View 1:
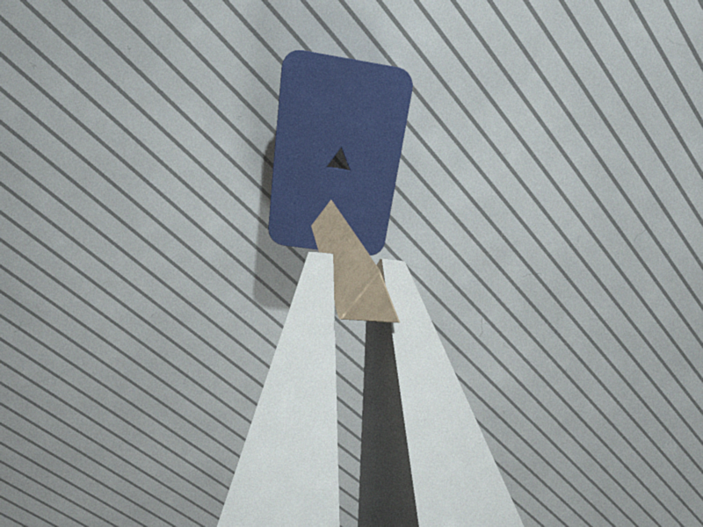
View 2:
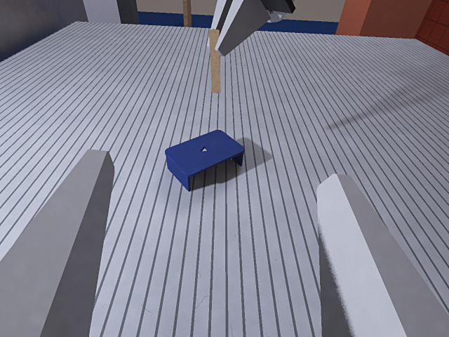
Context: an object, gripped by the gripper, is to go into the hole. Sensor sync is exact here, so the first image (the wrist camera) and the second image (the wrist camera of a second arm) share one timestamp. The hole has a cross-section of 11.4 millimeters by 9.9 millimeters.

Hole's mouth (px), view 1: [339, 161]
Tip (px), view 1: [328, 218]
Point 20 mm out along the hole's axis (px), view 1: [340, 164]
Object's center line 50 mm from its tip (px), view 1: [360, 279]
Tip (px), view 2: [216, 92]
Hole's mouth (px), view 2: [204, 149]
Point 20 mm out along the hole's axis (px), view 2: [204, 135]
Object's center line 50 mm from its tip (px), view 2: [214, 41]
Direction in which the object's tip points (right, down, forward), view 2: [0.01, 0.80, 0.59]
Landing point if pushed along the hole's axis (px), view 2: [214, 147]
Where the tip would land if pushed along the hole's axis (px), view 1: [326, 186]
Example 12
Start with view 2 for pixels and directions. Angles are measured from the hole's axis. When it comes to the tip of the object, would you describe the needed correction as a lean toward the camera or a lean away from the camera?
Away
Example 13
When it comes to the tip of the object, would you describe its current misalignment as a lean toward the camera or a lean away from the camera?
Toward
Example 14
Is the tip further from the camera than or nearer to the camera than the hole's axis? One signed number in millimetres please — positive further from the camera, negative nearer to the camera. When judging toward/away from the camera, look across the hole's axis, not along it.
4
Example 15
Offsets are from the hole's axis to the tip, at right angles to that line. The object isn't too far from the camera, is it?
Yes, it is.
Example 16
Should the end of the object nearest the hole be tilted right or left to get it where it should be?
left
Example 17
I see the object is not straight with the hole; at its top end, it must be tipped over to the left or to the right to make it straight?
It must be tipped to the right.
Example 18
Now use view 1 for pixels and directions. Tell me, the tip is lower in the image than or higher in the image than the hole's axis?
Lower
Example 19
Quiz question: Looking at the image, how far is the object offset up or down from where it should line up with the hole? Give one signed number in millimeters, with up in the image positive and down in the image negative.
-12 mm
